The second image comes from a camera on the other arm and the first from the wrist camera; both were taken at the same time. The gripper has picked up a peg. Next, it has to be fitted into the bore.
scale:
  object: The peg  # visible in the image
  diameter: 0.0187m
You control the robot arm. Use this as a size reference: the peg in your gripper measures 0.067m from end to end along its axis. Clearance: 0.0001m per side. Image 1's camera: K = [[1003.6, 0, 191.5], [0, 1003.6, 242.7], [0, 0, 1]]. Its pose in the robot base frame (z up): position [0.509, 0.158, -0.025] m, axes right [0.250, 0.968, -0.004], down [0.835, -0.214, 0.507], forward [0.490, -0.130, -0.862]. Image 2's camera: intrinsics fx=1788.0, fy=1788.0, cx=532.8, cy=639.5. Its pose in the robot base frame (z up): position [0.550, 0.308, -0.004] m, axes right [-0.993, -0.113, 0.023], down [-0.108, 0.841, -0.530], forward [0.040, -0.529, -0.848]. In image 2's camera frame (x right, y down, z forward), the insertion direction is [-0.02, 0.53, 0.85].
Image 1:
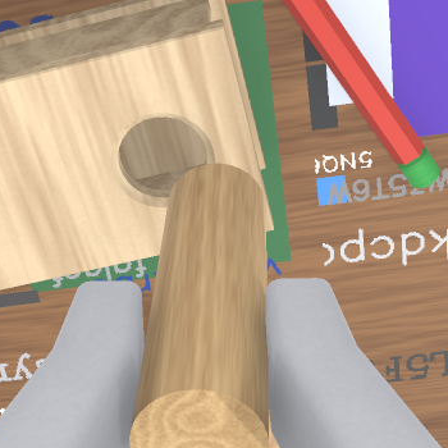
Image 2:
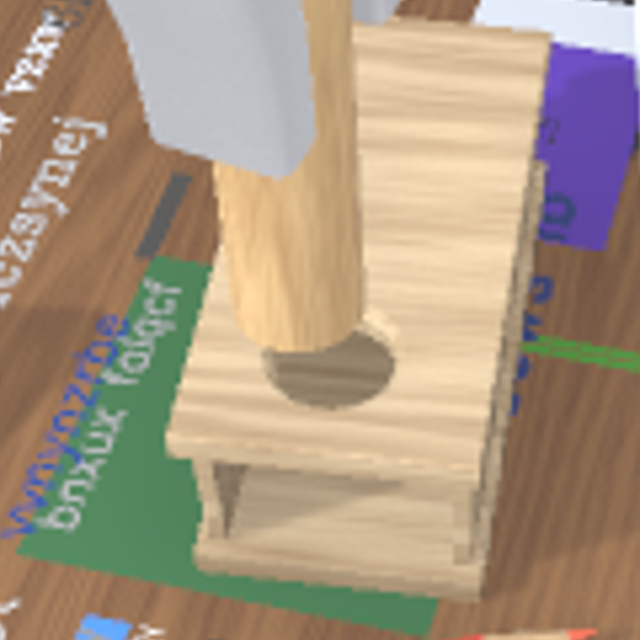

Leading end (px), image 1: (216, 207)
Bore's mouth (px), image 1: (162, 161)
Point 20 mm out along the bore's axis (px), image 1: (159, 206)
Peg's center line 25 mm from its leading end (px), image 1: (211, 277)
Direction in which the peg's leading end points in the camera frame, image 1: [0.06, -0.51, 0.86]
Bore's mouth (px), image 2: (334, 353)
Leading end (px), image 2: (299, 304)
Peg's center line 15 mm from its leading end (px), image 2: (291, 222)
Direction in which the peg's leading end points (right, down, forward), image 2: [-0.04, 0.57, 0.82]
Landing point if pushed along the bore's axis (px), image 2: (312, 408)
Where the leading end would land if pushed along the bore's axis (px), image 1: (214, 155)
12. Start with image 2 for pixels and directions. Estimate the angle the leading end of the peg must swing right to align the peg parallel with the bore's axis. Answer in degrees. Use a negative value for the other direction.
1
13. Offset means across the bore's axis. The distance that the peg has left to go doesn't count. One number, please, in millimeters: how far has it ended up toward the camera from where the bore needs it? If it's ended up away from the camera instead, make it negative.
+10 mm
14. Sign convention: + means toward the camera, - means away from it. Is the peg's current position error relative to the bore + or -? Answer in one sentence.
The error is +.
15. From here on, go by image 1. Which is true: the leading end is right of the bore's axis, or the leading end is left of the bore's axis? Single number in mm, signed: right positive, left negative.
11
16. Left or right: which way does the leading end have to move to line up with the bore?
Left
